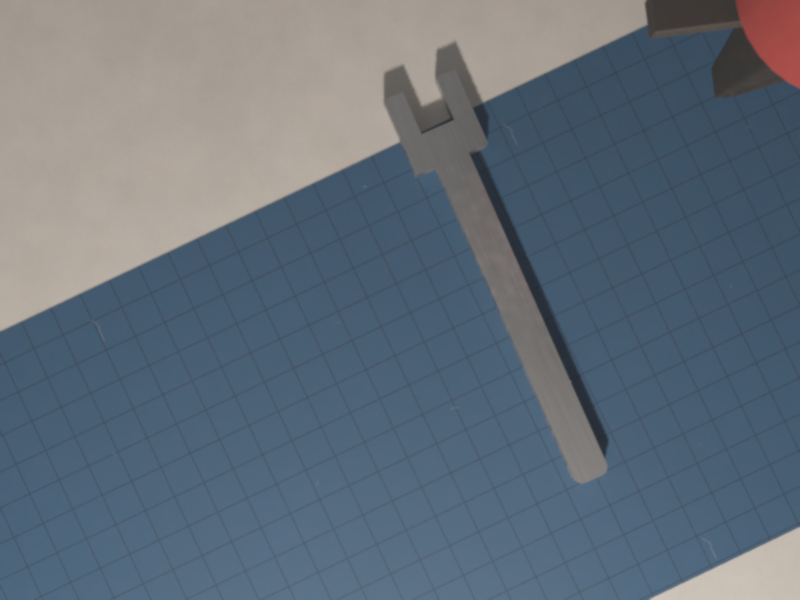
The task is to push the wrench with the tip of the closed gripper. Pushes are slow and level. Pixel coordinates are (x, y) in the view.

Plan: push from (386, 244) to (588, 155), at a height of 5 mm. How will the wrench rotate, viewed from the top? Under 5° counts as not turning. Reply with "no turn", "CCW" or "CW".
CW
